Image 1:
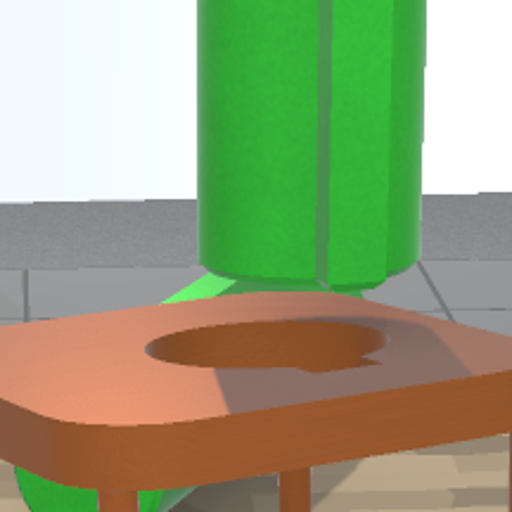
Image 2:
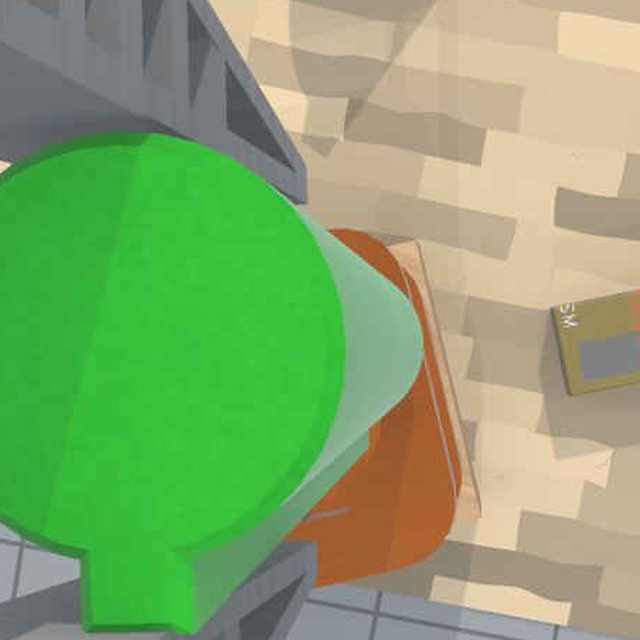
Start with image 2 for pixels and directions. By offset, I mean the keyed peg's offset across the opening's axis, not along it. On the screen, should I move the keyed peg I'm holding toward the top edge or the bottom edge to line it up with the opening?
bottom

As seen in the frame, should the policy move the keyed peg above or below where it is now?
Below

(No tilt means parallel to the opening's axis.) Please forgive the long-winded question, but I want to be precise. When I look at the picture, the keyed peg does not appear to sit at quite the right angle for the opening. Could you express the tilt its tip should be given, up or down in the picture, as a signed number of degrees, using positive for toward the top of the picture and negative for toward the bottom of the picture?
-1.5°

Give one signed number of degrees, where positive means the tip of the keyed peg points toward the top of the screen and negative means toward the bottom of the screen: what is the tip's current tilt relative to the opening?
1.5

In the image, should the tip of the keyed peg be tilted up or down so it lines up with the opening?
down

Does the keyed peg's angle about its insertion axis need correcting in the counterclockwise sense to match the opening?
Yes.

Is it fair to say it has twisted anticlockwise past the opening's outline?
No

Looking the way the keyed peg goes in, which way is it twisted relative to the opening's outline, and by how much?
Clockwise, 11.8°

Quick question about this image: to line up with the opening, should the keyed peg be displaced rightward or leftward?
It should be displaced leftward.
